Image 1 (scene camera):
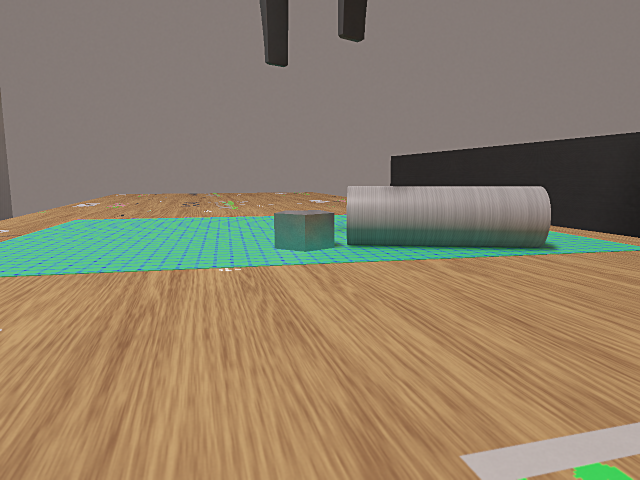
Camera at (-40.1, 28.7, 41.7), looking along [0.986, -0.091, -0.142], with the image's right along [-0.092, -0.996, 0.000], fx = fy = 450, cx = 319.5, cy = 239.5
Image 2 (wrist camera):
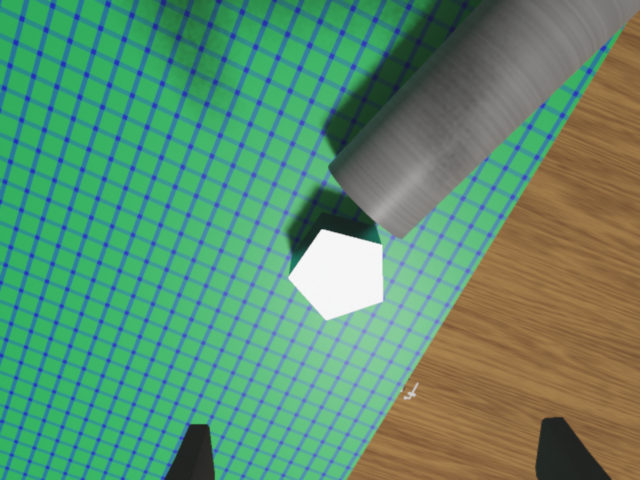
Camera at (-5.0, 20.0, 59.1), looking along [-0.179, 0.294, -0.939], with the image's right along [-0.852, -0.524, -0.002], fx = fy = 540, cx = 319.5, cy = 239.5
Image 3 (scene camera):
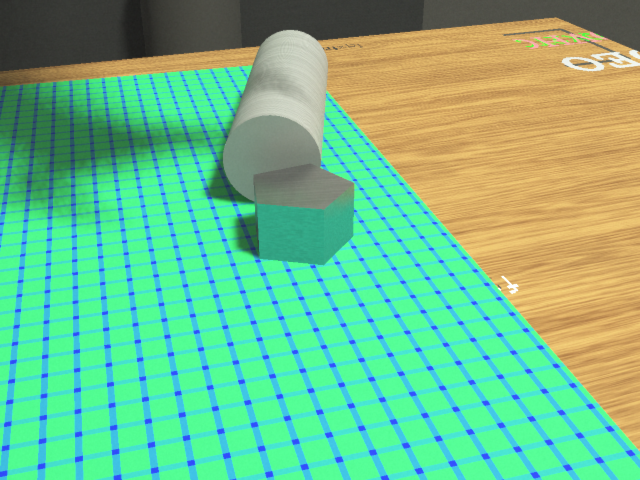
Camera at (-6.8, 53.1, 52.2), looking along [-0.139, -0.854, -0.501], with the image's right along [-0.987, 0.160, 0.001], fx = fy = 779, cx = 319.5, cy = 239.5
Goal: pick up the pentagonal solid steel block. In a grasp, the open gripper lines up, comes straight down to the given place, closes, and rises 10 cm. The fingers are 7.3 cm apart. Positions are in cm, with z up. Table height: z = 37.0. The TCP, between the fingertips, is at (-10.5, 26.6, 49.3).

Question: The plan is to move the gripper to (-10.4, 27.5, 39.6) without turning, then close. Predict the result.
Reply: The fingers miss it, and close on air.

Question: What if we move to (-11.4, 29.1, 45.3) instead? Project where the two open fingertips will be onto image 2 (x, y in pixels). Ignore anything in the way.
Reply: (225, 426) and (460, 421)

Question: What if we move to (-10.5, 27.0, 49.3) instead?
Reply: (204, 460) and (526, 454)
